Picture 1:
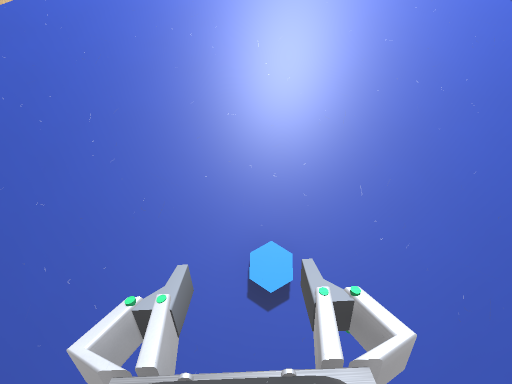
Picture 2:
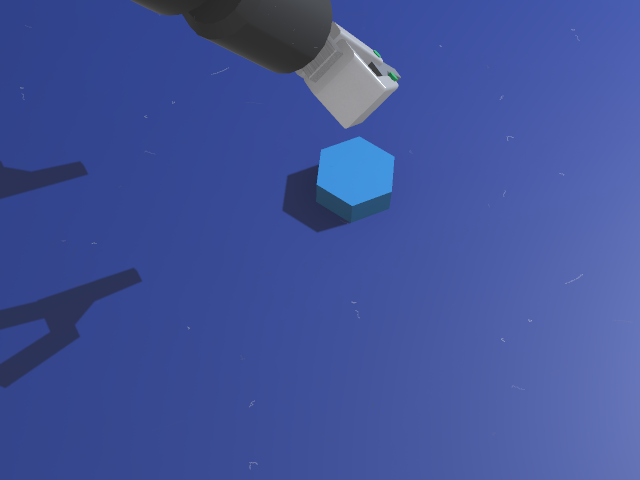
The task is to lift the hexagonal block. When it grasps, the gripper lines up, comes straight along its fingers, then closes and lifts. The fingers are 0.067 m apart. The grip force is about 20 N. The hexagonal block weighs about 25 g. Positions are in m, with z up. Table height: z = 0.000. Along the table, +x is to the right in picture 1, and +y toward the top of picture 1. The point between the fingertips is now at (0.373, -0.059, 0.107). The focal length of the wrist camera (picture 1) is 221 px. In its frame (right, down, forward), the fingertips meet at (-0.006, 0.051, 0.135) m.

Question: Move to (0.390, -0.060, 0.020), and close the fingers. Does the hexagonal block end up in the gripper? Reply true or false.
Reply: true

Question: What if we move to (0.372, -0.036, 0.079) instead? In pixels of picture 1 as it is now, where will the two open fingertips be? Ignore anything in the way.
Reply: (203, 242) and (291, 238)

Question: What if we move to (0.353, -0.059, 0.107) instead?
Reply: (159, 278) and (269, 272)

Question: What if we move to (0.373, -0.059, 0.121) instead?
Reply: (183, 280) and (305, 274)

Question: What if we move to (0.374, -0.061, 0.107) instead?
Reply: (191, 282) and (302, 277)

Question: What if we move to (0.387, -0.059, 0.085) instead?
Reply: (220, 275) and (315, 270)

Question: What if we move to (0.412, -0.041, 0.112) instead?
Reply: (255, 248) and (366, 243)

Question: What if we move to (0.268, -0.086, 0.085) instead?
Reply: (45, 317) and (142, 312)

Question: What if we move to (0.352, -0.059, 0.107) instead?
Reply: (156, 278) and (266, 272)
